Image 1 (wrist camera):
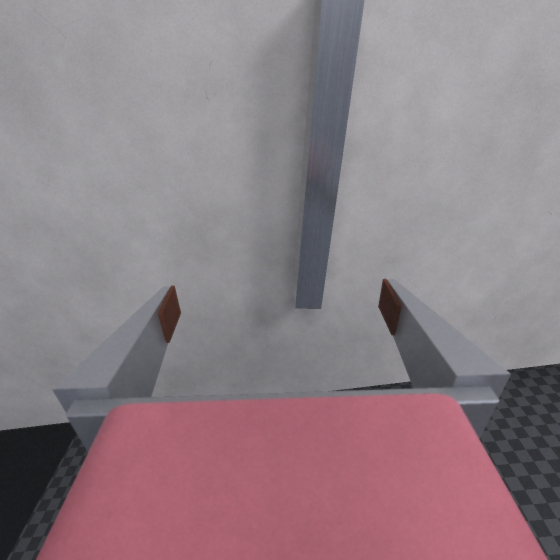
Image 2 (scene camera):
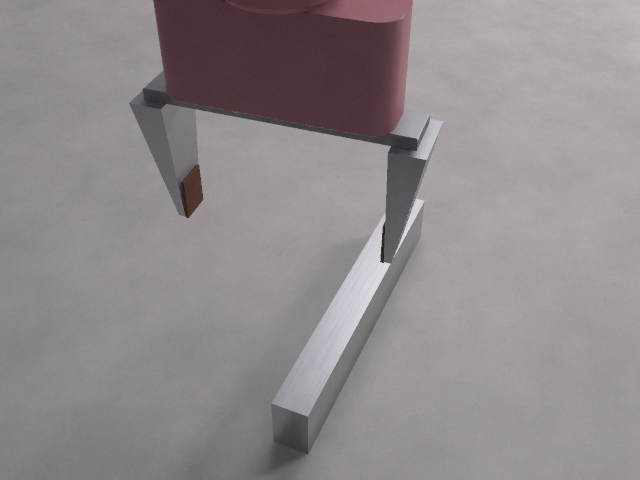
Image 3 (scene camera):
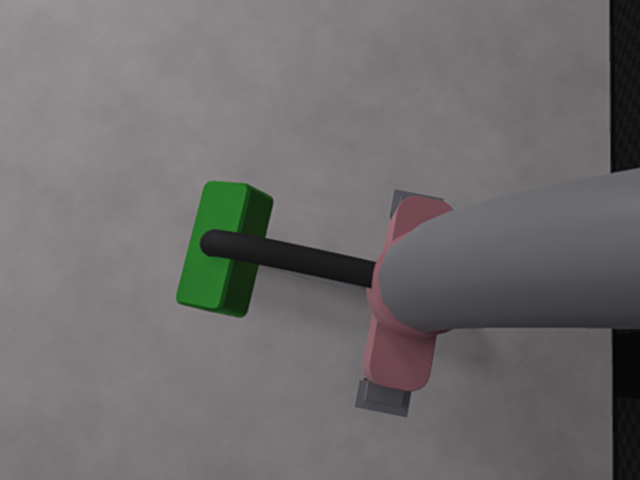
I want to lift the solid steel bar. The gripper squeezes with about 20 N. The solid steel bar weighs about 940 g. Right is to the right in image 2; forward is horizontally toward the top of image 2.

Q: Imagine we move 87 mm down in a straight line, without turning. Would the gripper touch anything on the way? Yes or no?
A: No
